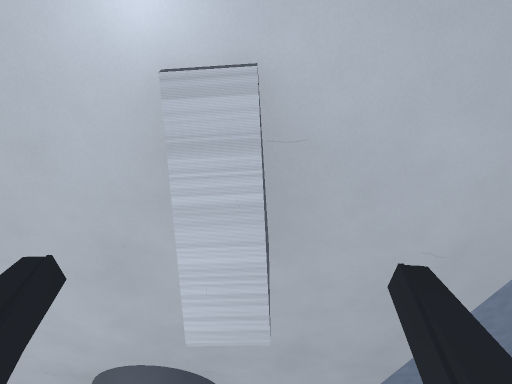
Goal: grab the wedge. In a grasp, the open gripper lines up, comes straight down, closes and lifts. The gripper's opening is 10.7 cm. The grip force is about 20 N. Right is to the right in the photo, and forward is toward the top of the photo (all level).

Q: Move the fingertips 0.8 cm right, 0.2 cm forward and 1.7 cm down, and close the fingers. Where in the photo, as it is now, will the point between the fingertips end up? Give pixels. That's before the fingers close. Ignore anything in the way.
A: (251, 229)

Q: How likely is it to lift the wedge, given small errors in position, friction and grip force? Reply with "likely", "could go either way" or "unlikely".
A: likely
